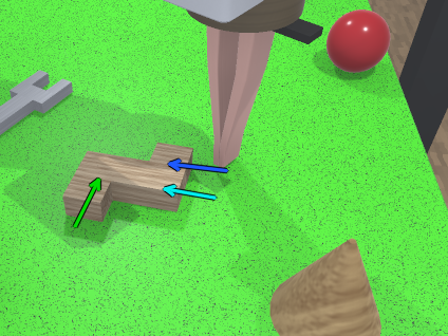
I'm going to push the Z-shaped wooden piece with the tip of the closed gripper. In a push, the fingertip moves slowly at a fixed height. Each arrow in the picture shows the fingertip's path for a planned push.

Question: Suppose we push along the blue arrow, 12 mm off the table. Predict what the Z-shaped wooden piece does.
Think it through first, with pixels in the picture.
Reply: The push goes from (226, 170) to (170, 164).
In the picture, it goes mostly left.
The center of mass is at (131, 180).
The push's line passes above the center of mass.
Pushing left, above the center of mass, turns it counterclockwise.
Answer: It slides, and turns counterclockwise by about 10° (seen from above).
